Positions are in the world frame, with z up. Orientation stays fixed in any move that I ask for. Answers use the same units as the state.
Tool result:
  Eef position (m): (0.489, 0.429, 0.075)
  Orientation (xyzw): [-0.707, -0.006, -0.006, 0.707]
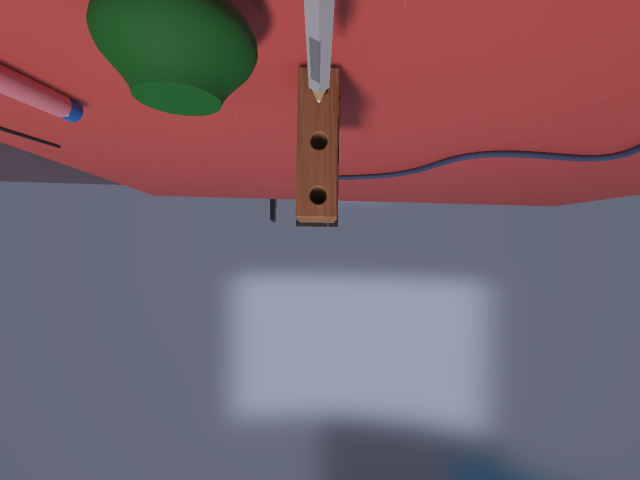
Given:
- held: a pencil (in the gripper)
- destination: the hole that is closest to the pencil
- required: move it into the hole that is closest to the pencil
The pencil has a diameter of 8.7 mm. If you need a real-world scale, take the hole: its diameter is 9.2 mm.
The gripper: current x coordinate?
0.489 m
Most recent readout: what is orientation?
[-0.707, -0.006, -0.006, 0.707]
